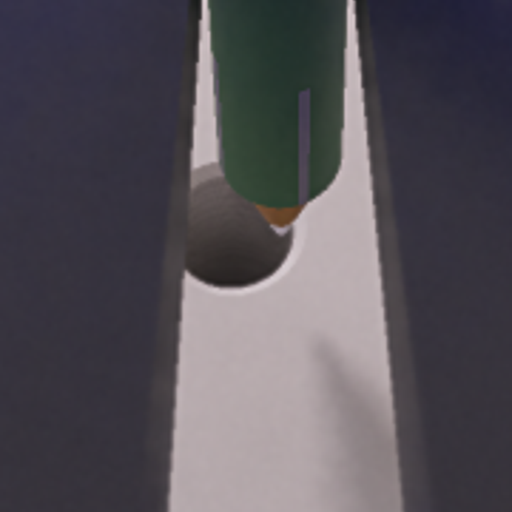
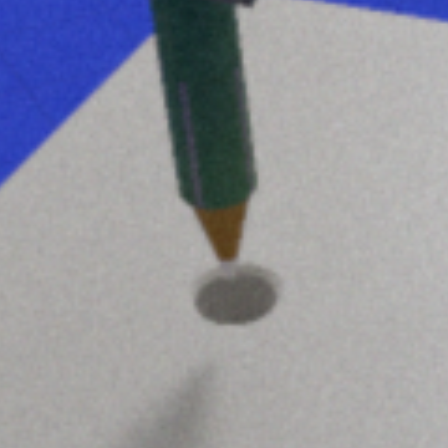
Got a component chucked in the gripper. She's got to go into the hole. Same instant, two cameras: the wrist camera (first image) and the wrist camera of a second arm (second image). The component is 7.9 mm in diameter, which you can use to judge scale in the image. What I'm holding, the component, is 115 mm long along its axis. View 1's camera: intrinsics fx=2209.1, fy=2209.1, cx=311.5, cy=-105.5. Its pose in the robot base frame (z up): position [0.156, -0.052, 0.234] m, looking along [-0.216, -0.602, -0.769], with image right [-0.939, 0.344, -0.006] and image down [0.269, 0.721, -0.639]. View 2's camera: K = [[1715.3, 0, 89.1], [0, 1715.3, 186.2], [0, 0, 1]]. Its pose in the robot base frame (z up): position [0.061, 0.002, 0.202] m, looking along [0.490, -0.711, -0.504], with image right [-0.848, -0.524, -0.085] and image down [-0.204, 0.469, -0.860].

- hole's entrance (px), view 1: (231, 226)
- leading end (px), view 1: (281, 229)
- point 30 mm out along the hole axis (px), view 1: (230, 1)
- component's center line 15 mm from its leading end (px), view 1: (279, 123)
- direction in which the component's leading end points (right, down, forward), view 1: [0.00, 0.56, 0.83]
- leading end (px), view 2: (230, 276)
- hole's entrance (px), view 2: (235, 293)
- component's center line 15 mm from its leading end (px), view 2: (213, 155)
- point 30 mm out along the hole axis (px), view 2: (208, 51)
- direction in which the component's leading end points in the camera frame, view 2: [0.15, 0.82, 0.56]
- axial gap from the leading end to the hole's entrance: 6 mm
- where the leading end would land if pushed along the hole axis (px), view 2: (235, 321)
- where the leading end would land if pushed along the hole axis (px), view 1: (280, 267)
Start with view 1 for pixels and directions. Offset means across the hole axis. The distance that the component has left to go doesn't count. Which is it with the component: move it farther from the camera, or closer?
Move it farther from the camera, 3 mm.
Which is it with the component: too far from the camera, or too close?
Too close to the camera, 3 mm.
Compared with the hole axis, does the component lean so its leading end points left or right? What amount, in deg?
1° right
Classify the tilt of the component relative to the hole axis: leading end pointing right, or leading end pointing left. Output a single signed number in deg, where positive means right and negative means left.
1
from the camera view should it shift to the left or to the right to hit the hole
to the left
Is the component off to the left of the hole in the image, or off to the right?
It's off to the right.
